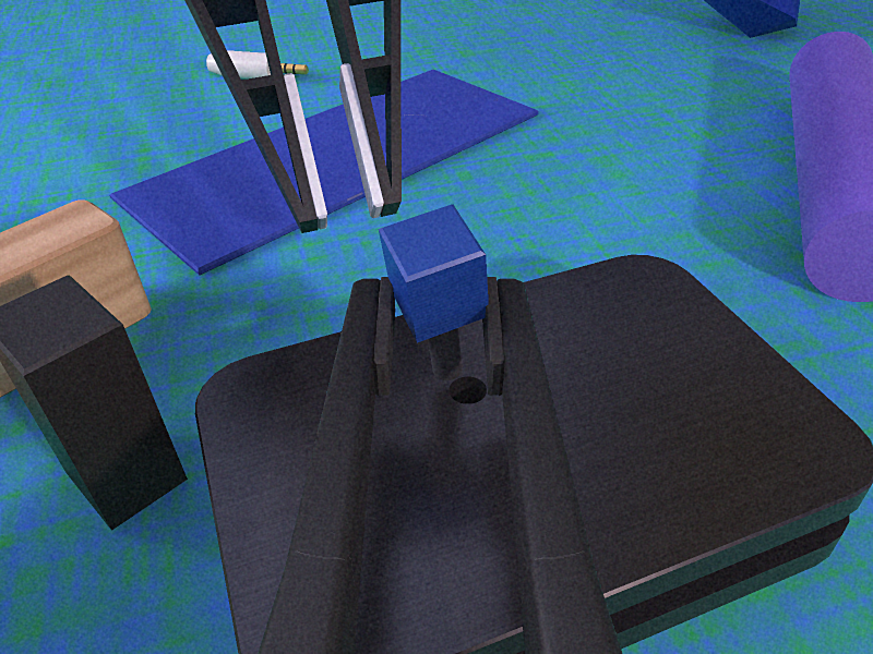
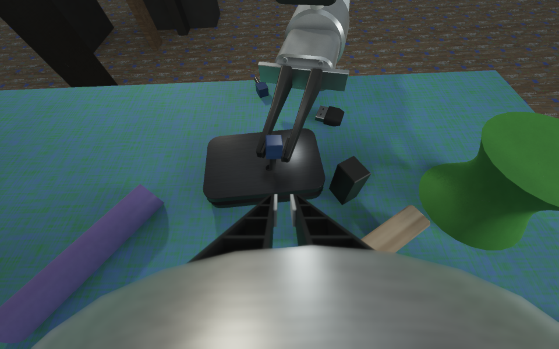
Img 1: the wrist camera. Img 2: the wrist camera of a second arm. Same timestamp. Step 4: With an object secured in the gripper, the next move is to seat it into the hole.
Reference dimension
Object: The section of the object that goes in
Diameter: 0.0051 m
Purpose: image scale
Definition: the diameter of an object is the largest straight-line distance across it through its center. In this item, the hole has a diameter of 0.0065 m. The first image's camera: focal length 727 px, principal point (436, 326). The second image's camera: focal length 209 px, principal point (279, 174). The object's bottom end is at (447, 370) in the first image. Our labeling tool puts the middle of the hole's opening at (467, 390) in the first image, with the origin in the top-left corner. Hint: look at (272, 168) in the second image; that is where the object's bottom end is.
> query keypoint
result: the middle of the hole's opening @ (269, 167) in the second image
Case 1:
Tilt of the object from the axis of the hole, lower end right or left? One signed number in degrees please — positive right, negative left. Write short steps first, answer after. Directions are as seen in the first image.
Lower end at (447, 370)
30 mm back along its center line: (430, 242)
If it were straight, that would be at (443, 219)
The difference has a component of 12.3 px left
At about 7.13 px/mm, that's 12.3 / 7.13 = 1.7 mm
Its tail end leans asin(1.7 / 30) = 3° that way, so its lower end points right
Answer: +3
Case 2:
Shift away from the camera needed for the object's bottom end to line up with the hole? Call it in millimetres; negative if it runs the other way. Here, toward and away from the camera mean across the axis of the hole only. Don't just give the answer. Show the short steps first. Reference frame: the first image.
The first image: lower end at (447, 370), hole at (467, 390)
The second image: lower end at (272, 168), hole at (269, 167)
Let g be the gap along the axis, d the offset away from the first image's camera, and s the offset to the right in the first image
s ≈ -3.3 mm
In the first image it looks 3.4 mm out along the axis: 0.69 g + 0.72 d + 0.01 s = 3.4
In the second image it looks -0.9 mm out along the axis: 0.55 g - 0.76 d + 0.34 s = -0.9
Solving: g = 3.0 mm, d = 1.9 mm
Answer: -1.9
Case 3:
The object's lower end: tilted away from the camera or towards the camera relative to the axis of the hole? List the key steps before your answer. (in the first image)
If it were straight, the object would be seen about 46° from end-on
It's seen about 36° from end-on
Its tail end leans 46 - 36 = 10° towards the camera, so its lower end points away from the camera
Answer: Away
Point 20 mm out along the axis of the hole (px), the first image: (467, 298)
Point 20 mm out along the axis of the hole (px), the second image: (267, 153)
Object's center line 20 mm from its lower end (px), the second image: (273, 150)
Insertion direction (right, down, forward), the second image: [0.04, 0.52, 0.85]
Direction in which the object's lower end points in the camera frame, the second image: [-0.07, 0.63, 0.77]
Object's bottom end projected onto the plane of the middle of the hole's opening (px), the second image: (272, 170)
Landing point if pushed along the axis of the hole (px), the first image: (448, 382)
